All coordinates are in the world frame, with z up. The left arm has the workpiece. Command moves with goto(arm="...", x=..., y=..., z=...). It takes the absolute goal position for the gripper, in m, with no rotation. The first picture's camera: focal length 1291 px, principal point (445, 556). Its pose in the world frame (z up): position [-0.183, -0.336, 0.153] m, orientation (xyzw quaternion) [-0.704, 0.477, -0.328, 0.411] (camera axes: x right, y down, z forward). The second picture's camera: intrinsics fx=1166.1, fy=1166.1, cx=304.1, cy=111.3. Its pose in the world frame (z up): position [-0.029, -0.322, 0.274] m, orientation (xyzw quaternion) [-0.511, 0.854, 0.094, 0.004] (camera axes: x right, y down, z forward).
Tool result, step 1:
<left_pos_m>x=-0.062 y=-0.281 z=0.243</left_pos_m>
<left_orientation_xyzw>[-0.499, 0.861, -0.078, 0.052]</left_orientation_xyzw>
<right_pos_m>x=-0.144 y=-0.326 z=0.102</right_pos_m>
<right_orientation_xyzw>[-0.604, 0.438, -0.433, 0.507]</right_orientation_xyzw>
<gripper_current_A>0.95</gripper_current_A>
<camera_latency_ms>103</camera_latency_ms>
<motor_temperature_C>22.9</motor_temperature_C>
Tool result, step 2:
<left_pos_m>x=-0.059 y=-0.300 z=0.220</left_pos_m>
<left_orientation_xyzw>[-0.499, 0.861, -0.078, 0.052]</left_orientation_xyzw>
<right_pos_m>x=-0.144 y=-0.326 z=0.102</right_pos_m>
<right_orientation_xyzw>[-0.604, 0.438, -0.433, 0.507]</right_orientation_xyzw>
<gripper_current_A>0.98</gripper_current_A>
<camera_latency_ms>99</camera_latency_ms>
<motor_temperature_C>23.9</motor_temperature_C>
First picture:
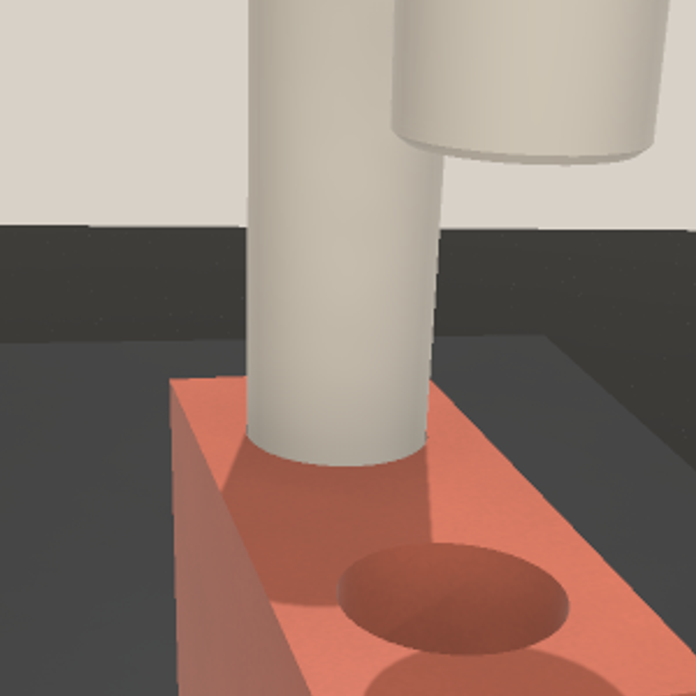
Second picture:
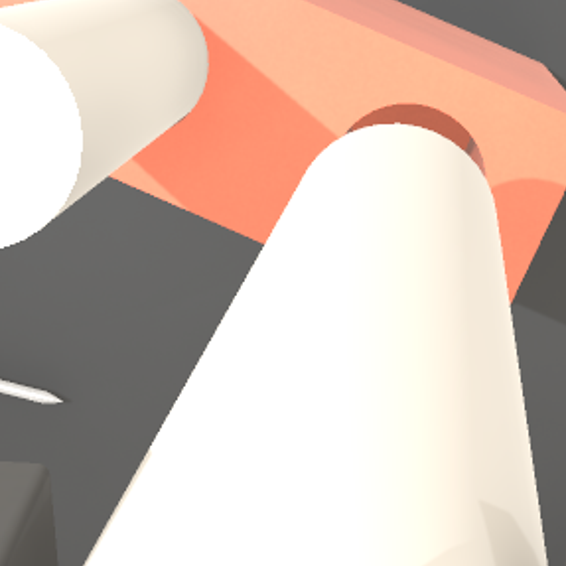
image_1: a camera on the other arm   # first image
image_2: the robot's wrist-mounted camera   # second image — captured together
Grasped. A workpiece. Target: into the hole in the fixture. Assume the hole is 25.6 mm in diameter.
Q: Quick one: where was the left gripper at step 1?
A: x=-0.062 y=-0.281 z=0.243
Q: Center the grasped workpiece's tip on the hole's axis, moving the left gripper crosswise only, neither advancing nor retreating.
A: goto(arm="left", x=-0.064, y=-0.298, z=0.220)
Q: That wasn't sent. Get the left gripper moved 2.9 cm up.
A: goto(arm="left", x=-0.059, y=-0.300, z=0.249)
